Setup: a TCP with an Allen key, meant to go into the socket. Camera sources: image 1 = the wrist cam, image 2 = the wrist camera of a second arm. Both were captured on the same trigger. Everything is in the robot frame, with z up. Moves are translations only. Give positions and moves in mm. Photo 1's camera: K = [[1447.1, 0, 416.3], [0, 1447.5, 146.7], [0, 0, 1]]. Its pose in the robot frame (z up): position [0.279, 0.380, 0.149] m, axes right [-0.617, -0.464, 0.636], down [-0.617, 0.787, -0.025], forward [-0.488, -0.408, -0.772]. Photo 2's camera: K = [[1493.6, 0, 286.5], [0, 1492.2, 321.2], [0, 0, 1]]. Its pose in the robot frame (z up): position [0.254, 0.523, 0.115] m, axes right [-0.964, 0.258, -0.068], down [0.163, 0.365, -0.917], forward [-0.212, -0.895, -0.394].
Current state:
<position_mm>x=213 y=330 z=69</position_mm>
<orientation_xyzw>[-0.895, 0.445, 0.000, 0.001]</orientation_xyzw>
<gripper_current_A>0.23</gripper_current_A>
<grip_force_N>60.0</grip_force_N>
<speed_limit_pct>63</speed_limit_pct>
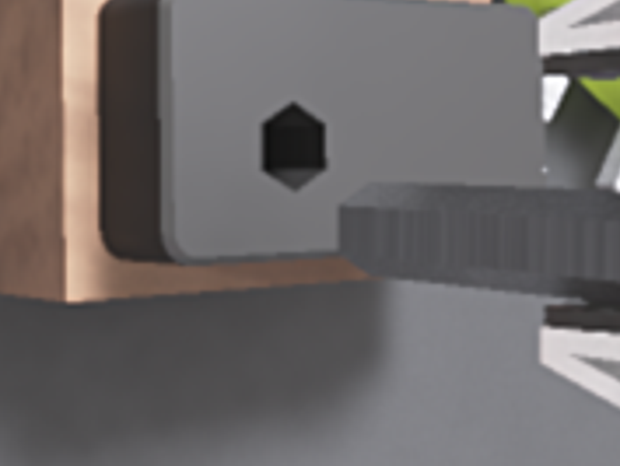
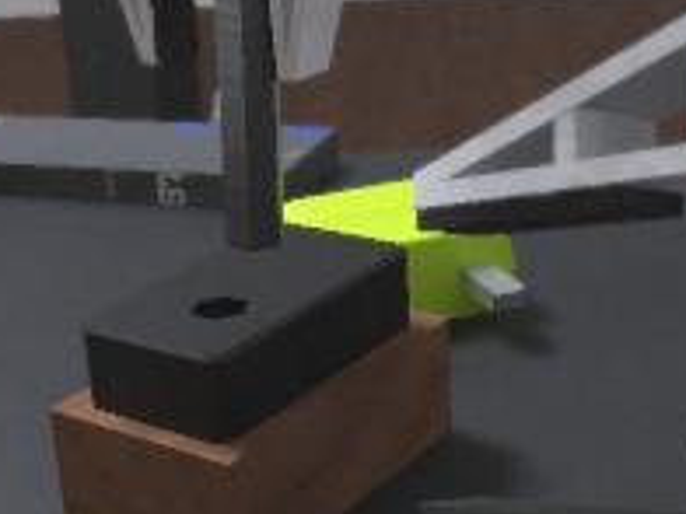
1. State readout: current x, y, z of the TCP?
x=213 y=330 z=69
